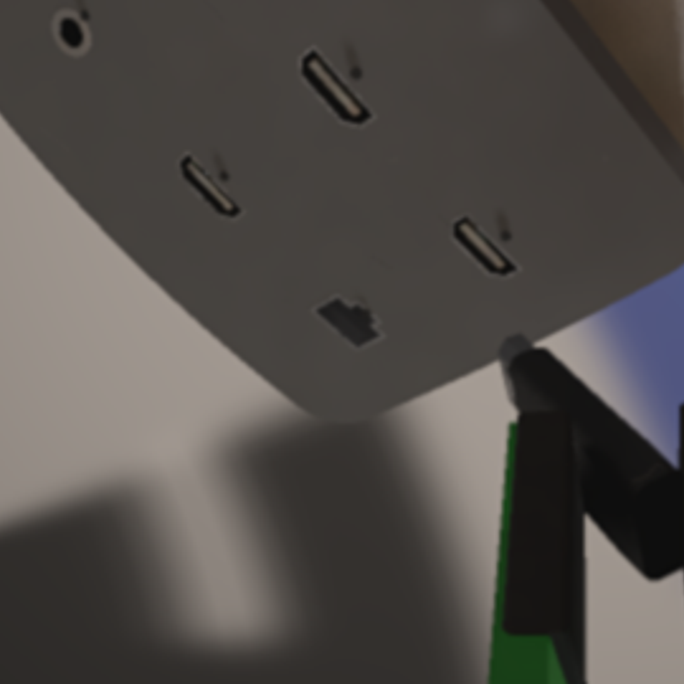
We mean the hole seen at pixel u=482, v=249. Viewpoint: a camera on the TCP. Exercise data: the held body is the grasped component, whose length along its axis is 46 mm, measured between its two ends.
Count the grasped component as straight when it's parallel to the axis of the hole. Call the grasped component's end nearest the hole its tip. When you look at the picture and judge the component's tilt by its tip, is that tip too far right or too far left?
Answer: The tip is too far left.
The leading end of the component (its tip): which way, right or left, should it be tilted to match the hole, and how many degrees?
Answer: Right, 23°
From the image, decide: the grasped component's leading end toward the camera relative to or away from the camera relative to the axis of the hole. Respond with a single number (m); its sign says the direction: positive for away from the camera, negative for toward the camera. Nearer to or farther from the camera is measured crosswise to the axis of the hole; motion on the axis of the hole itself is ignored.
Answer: 0.0105
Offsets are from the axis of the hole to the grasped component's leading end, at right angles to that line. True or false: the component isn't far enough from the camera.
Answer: False
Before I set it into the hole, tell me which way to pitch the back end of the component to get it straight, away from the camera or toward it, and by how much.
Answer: Away from the camera by 24°
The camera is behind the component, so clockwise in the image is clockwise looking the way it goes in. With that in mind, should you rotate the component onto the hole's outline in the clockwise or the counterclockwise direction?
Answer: Rotate it in the counterclockwise direction.
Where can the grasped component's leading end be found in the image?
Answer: (515, 372)
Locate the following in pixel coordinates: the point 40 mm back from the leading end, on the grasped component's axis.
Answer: (639, 504)
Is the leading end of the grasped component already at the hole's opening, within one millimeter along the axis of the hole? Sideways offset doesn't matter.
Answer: no
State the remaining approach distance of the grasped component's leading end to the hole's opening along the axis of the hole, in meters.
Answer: 0.0187 m
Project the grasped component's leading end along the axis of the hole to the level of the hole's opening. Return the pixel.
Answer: (521, 297)
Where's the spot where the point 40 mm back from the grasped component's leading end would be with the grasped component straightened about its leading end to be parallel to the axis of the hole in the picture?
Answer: (497, 588)
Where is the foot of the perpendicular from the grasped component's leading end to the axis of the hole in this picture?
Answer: (469, 322)
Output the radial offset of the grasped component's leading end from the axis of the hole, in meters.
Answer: 0.0133 m
